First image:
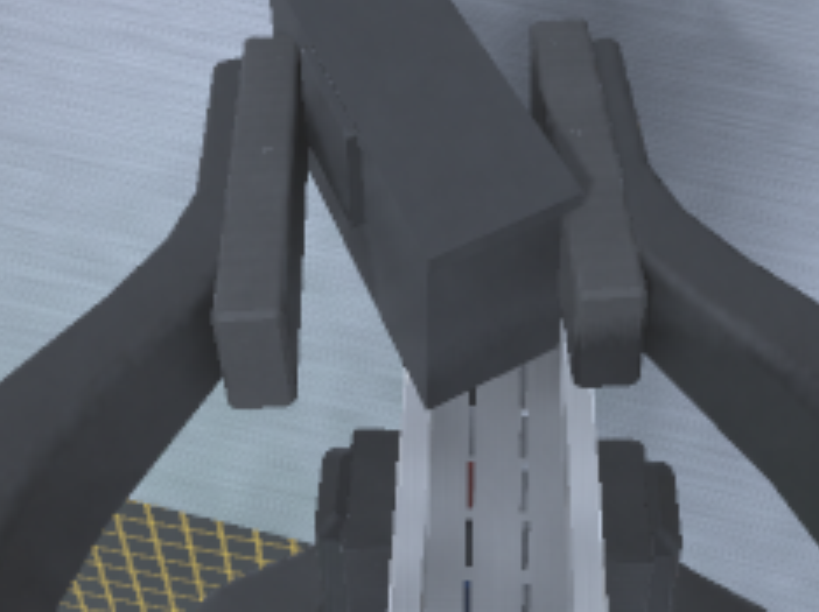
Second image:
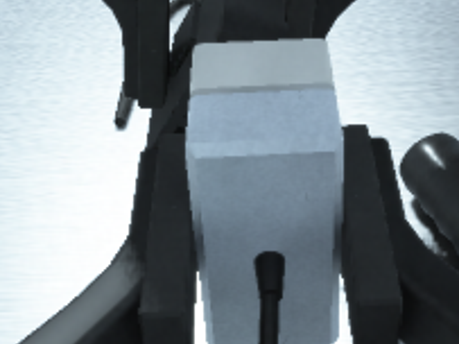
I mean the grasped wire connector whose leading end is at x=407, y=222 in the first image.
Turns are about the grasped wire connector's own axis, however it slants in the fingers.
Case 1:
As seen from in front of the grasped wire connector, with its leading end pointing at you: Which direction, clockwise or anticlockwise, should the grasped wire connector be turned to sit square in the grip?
Anticlockwise
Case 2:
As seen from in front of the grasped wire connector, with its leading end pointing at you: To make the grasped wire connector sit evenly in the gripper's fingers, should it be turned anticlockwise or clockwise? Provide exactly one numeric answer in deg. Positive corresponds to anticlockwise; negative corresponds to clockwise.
+23.4
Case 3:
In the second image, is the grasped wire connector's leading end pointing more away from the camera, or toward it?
Toward
